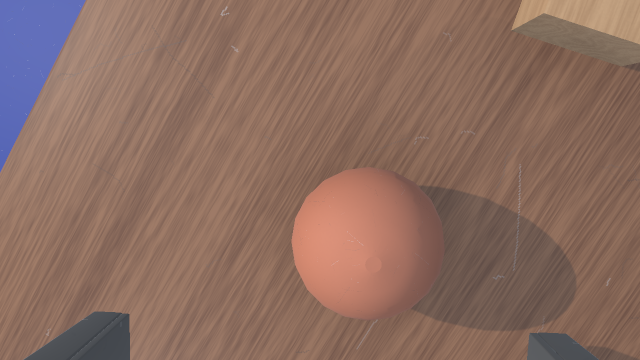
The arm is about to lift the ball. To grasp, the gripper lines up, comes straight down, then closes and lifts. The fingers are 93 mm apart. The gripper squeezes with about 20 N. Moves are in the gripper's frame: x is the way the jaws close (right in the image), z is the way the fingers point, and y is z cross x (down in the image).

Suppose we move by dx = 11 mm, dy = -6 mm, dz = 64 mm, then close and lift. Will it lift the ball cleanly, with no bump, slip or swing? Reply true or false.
false

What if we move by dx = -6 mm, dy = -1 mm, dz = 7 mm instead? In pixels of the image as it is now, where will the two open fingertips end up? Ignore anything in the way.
(117, 322) and (489, 340)

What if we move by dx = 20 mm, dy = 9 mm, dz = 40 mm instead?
(245, 313) and (534, 327)

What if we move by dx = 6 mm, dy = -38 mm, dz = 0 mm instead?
(153, 184) and (567, 201)

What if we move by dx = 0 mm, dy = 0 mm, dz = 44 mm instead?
(188, 279) and (470, 292)

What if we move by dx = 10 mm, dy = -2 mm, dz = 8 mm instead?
(181, 319) and (552, 337)
